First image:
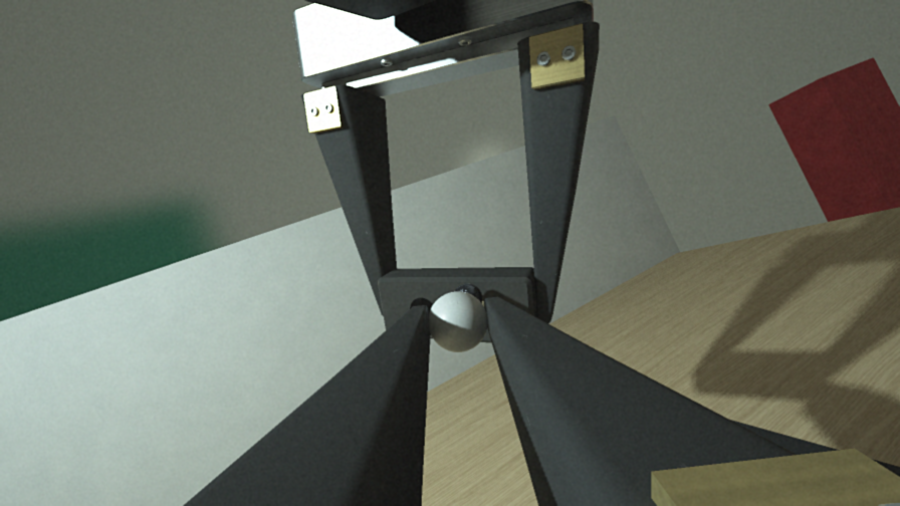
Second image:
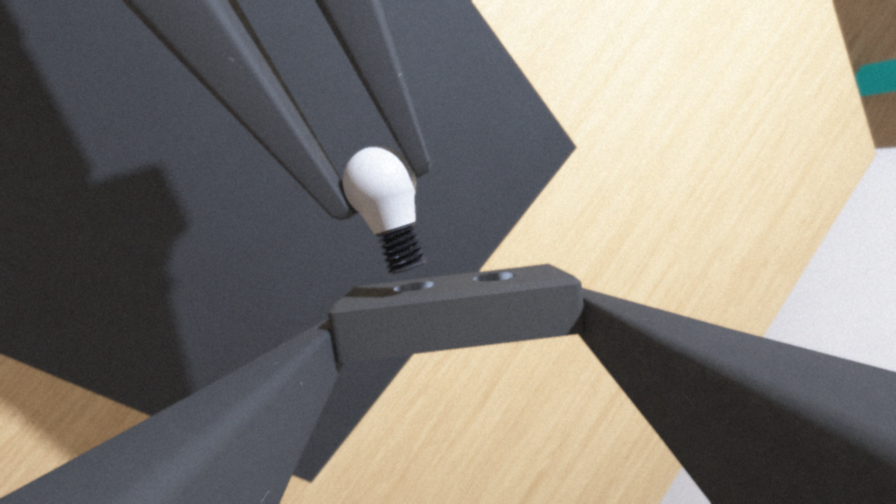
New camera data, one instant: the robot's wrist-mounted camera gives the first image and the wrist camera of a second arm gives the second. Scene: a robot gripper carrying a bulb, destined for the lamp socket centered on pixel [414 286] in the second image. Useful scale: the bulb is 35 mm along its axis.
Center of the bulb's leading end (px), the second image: (408, 267)
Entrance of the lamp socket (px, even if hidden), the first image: (476, 313)

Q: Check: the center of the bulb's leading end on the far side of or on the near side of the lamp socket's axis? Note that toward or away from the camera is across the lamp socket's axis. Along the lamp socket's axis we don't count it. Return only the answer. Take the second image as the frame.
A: Near side

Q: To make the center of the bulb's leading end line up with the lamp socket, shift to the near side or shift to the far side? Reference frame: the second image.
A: Far side
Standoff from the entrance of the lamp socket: 7.7 mm
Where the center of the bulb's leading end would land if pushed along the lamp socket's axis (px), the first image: (474, 290)

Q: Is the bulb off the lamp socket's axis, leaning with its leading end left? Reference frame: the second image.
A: No
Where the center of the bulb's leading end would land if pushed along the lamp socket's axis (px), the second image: (411, 293)
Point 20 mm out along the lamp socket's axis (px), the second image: (406, 223)
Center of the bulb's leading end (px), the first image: (468, 297)

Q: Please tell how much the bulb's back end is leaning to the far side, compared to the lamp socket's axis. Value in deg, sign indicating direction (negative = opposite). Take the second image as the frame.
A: -1
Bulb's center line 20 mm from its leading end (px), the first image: (460, 316)
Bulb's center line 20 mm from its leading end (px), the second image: (385, 199)
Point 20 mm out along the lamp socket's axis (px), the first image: (460, 334)

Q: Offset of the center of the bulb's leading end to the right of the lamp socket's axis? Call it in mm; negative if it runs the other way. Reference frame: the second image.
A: -1.1

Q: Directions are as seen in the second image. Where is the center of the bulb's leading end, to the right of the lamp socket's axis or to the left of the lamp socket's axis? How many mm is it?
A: 1.1 mm left
